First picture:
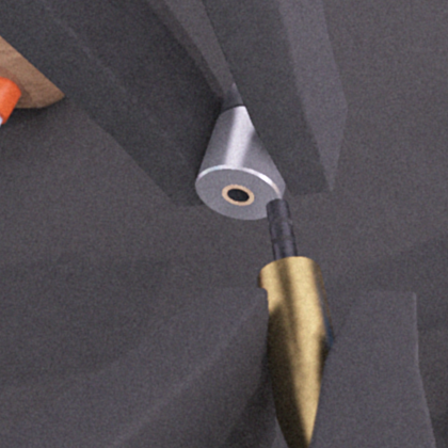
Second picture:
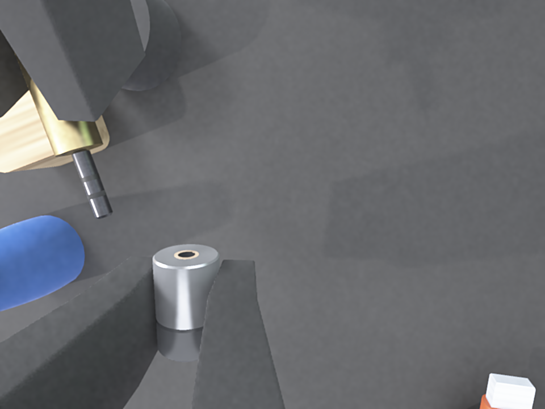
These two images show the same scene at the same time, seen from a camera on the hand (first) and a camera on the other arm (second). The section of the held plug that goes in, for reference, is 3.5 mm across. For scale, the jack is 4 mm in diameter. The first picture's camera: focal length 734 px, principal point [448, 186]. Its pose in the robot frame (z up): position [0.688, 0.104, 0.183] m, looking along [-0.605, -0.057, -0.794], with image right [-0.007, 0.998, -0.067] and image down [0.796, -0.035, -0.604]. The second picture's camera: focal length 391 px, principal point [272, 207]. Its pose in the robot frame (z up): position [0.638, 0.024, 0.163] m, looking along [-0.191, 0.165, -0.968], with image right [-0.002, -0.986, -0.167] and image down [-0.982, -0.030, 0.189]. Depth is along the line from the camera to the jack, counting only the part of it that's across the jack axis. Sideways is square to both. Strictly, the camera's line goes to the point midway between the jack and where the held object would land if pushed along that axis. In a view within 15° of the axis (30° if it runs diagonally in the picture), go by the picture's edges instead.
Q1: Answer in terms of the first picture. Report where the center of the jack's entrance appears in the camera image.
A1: [238, 195]

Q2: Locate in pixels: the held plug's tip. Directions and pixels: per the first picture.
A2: [276, 203]

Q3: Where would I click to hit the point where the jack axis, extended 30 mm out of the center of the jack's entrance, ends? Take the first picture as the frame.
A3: [194, 345]

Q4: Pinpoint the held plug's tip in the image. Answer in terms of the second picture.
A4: [105, 216]

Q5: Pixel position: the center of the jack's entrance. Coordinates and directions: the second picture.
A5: [186, 254]

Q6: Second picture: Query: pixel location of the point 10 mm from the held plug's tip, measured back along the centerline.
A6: [87, 169]

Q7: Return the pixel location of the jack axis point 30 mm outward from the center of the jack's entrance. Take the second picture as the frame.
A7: [182, 123]

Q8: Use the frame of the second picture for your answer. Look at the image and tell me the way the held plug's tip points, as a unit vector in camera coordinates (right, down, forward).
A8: [0.29, 0.94, 0.16]

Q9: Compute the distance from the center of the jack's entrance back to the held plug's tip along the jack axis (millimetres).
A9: 11.5

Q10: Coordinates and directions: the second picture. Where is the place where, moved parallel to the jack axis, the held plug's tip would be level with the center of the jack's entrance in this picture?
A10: [109, 269]

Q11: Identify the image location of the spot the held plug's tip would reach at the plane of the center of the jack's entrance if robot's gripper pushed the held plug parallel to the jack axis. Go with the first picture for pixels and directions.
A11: [290, 149]

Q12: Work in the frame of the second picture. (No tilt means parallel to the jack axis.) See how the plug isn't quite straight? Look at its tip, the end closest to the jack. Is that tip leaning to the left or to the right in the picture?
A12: Right

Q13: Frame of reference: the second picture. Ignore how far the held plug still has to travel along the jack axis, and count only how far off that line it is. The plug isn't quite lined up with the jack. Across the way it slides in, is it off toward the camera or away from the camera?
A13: toward

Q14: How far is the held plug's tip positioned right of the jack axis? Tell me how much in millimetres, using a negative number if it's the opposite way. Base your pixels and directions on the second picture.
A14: -16.4

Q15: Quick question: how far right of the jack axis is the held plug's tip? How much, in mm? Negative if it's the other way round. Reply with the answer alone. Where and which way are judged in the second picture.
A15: -16.4

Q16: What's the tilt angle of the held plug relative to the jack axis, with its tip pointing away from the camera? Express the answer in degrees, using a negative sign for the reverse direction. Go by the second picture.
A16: -10

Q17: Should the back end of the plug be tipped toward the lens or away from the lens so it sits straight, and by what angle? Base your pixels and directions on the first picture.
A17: Away from the lens, 7°
